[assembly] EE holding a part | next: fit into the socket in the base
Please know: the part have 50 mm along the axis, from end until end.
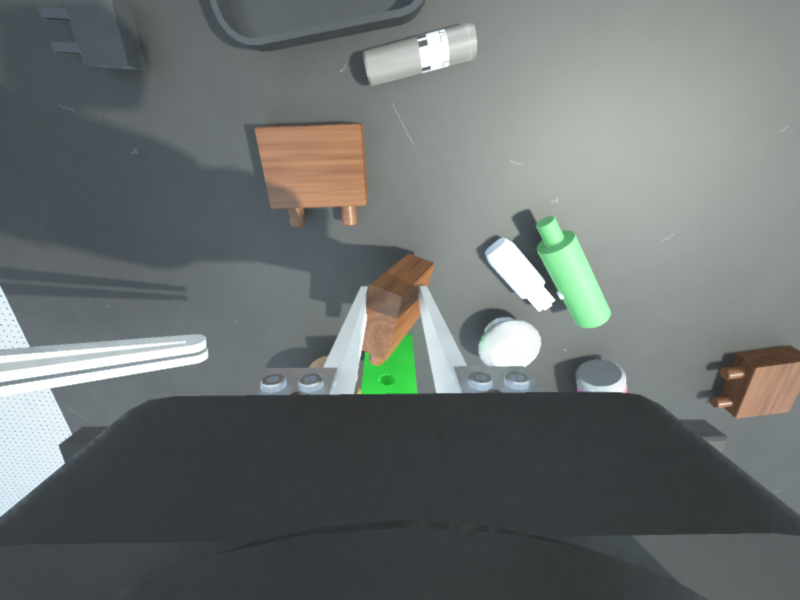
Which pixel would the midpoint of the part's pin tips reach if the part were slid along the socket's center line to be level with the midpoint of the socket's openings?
[387, 366]

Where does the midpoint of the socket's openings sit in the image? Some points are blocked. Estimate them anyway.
[387, 363]

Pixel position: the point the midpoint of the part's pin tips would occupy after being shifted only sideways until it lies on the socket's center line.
[386, 344]

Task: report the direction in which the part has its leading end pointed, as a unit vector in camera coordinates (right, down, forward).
[-0.21, 0.84, 0.50]

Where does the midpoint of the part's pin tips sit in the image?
[386, 347]

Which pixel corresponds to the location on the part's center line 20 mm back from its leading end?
[393, 319]

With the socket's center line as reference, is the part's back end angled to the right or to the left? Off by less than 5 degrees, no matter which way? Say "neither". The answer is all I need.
right

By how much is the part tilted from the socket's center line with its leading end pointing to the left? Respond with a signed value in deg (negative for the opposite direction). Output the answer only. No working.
11.9

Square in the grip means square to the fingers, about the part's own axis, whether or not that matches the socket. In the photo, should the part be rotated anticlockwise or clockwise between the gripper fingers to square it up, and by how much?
It should be rotated 24.1° anticlockwise between the fingers.

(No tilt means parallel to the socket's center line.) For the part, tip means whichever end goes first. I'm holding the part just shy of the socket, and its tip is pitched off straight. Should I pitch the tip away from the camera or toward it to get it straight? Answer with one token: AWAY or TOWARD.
TOWARD

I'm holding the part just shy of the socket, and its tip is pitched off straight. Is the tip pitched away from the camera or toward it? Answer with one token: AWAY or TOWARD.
AWAY

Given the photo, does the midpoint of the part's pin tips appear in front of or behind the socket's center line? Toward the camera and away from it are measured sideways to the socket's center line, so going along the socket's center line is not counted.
in front

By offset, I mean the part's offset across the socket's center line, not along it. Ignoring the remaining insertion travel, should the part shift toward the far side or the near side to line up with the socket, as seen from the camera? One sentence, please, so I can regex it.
It should shift toward the far side.

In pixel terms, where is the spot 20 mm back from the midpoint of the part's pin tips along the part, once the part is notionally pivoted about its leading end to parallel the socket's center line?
[386, 318]

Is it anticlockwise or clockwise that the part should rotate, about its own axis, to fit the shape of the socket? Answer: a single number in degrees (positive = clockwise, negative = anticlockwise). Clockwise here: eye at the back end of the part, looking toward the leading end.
-23.9

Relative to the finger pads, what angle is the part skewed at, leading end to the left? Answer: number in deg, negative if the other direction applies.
12.0
